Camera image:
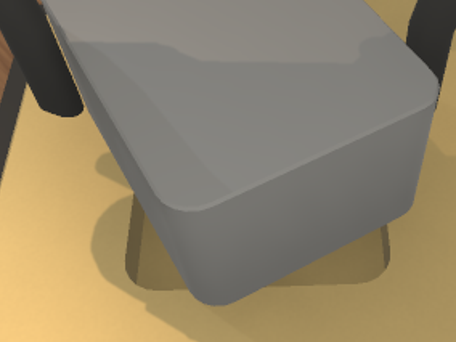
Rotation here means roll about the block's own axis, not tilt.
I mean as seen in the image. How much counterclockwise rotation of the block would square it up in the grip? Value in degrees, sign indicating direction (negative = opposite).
-31
